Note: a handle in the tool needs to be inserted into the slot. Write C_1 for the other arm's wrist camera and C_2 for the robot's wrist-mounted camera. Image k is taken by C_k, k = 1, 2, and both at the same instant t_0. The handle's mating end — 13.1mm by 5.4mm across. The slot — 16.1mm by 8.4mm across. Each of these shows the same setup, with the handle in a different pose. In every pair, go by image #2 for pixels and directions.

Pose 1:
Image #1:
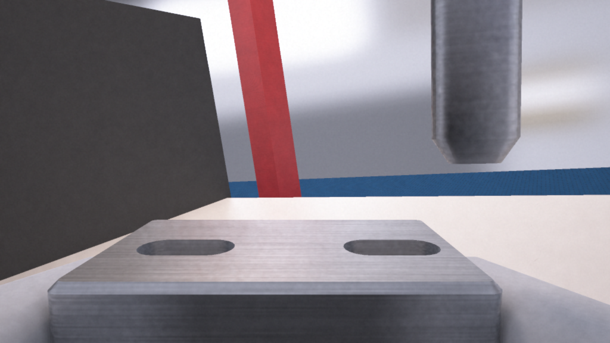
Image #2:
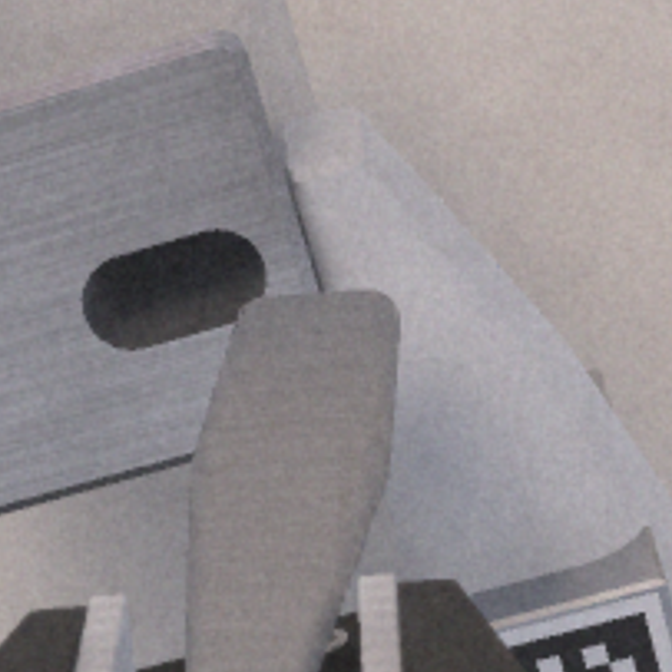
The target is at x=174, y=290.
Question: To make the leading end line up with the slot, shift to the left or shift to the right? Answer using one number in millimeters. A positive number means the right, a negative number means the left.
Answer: -12.4
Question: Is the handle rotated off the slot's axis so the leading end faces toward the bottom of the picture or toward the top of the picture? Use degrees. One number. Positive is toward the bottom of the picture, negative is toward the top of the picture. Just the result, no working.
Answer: 1
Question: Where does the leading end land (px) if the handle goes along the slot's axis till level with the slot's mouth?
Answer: x=320, y=267

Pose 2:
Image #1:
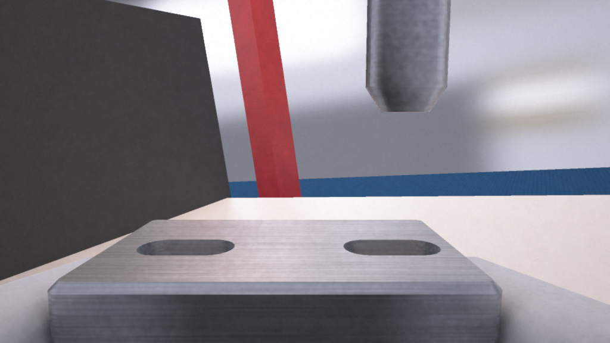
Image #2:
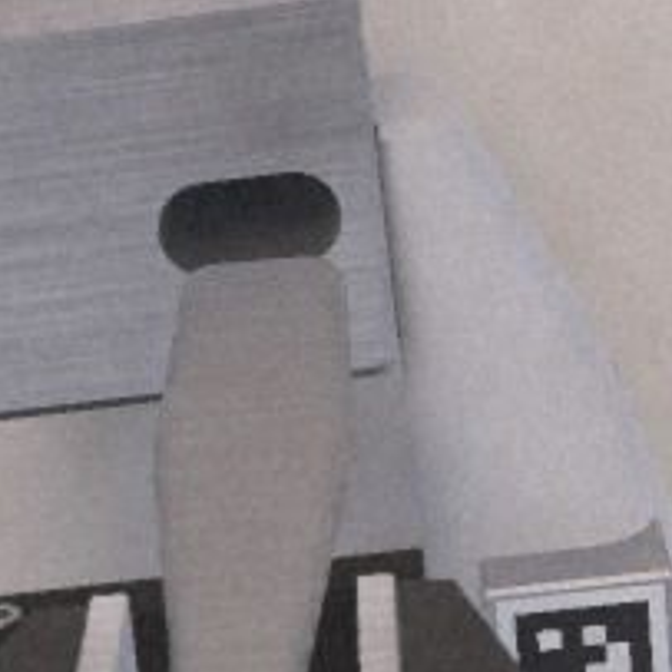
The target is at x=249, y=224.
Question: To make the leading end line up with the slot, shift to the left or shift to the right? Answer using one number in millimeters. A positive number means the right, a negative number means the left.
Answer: -1.7
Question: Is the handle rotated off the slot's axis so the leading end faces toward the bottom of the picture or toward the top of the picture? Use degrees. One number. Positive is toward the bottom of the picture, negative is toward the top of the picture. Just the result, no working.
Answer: 0
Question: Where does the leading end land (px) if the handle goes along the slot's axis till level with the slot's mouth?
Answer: x=269, y=207

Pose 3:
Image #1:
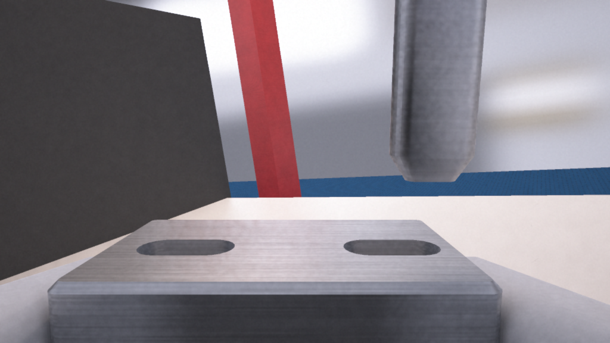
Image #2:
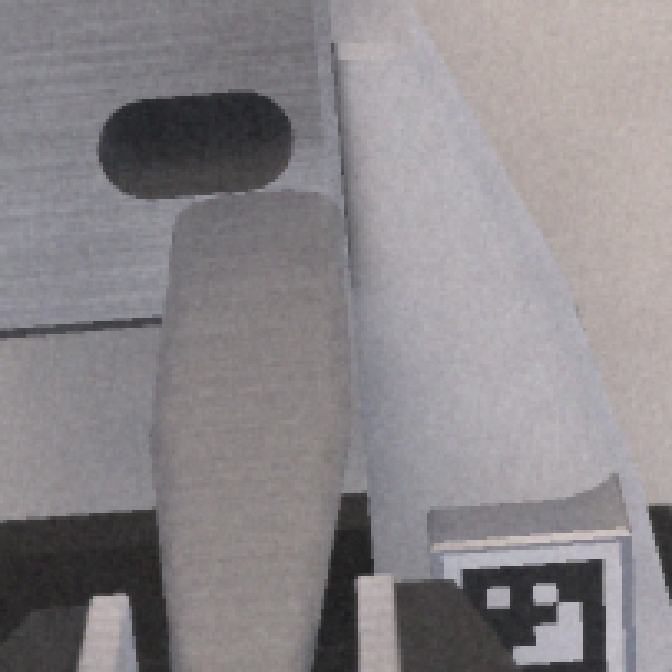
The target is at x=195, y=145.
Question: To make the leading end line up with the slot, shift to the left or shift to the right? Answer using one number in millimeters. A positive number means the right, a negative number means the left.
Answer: -5.6
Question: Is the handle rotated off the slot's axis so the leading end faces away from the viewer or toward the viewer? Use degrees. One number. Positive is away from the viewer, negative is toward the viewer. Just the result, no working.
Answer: -3
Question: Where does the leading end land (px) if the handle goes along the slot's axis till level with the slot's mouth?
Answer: x=261, y=170
